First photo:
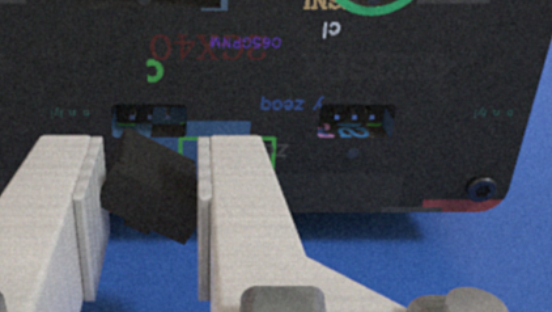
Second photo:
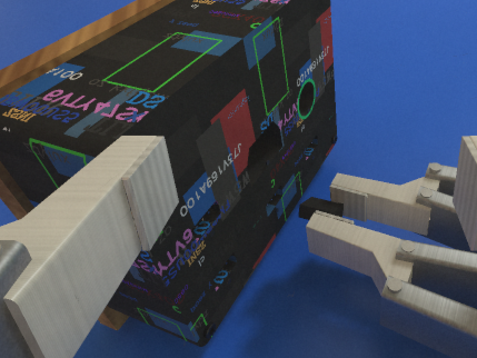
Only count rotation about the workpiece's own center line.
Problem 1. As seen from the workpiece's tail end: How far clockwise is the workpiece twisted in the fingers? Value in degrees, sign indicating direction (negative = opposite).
30
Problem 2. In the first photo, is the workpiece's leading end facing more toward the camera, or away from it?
away
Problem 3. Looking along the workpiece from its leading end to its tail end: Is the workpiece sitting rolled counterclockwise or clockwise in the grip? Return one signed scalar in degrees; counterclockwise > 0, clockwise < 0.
30
